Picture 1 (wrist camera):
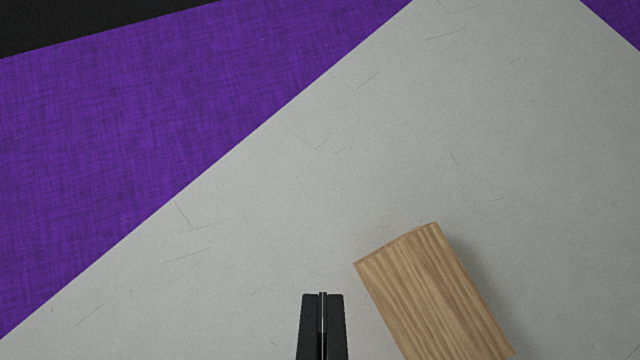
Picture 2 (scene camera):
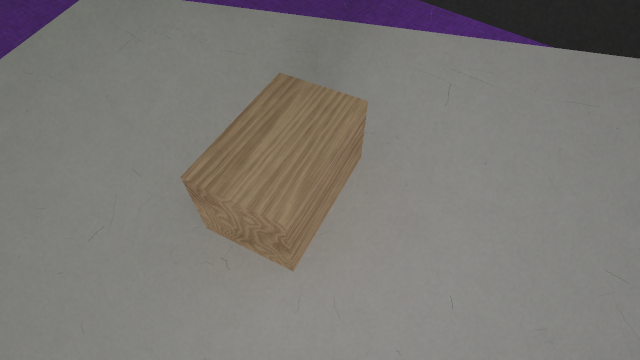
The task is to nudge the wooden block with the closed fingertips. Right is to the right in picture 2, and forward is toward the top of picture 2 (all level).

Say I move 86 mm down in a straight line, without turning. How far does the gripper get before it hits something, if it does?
All the way
